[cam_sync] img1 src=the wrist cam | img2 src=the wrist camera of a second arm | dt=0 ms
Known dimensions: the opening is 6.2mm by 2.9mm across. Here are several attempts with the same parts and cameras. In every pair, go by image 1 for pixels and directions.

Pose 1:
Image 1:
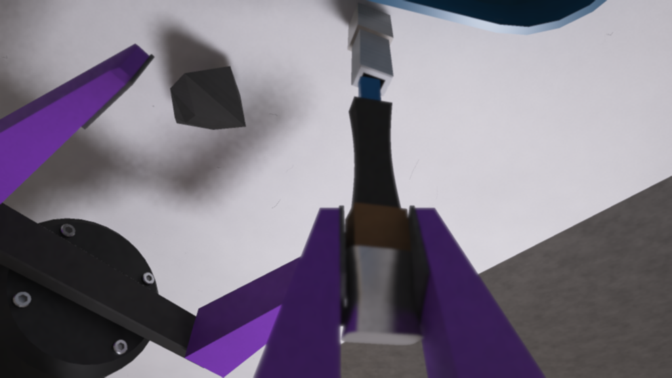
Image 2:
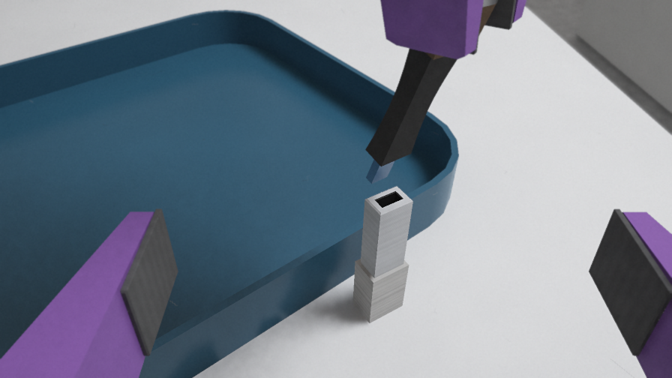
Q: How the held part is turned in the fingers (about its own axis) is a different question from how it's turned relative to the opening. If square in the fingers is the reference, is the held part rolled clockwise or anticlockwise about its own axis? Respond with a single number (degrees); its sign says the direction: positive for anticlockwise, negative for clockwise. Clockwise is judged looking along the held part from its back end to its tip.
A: -13
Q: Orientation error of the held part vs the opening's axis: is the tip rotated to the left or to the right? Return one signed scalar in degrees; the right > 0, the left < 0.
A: 0
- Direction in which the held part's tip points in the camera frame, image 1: [0.00, -0.85, 0.52]

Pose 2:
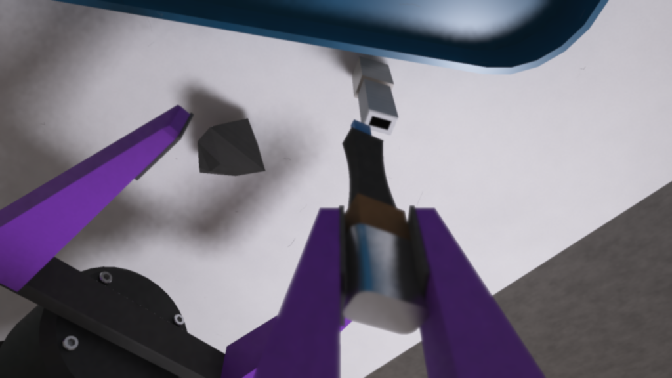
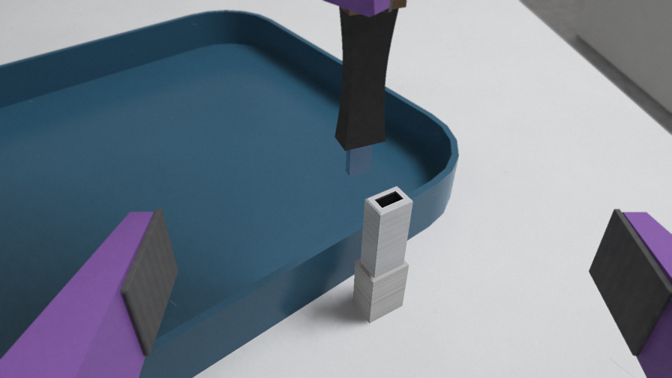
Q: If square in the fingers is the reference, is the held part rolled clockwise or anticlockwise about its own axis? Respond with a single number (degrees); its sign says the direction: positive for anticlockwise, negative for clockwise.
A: -26
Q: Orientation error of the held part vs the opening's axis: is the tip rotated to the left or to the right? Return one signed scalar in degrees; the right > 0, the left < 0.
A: -1
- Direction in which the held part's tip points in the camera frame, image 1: [-0.02, -0.61, 0.80]

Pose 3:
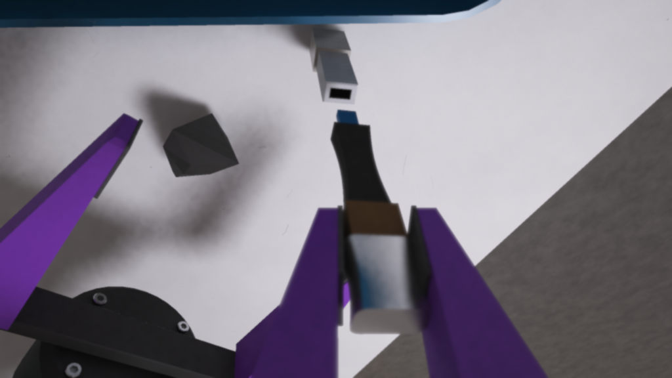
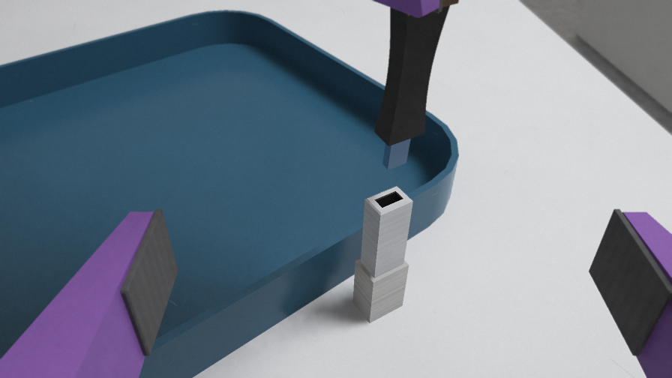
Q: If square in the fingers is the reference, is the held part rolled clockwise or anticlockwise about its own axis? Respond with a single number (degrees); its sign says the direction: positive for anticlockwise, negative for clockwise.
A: -11
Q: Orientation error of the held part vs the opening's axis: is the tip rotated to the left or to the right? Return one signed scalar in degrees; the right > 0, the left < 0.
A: +1
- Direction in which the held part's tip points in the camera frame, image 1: [-0.10, -0.68, 0.73]

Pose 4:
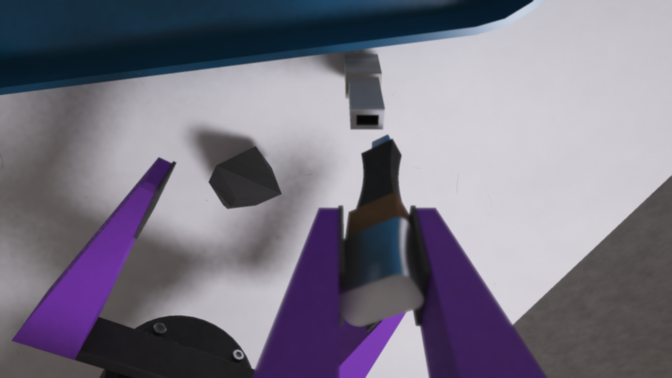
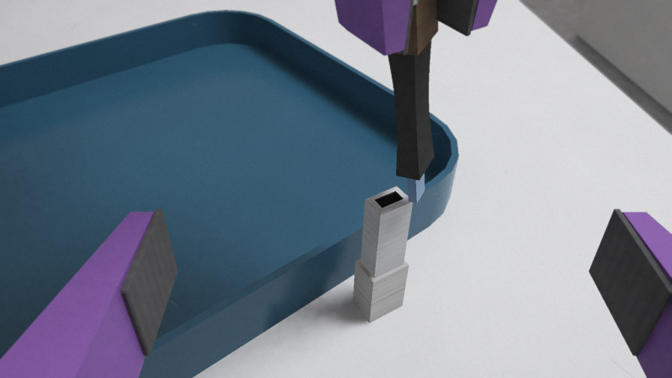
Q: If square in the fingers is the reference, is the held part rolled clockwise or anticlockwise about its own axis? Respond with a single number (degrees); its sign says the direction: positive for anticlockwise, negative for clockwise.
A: +30
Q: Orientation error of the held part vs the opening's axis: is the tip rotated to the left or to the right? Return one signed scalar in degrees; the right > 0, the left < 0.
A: +4
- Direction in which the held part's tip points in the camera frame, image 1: [0.10, -0.51, 0.86]
